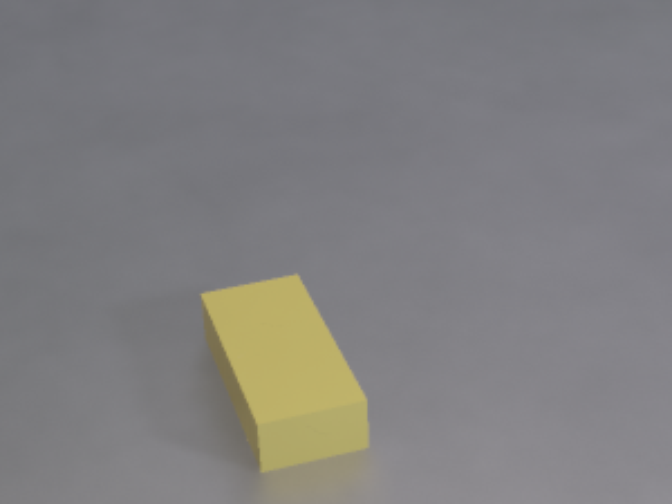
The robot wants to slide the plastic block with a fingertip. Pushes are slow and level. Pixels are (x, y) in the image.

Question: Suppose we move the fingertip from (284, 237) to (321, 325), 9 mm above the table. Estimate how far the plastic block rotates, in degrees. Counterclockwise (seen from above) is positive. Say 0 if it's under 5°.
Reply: -15
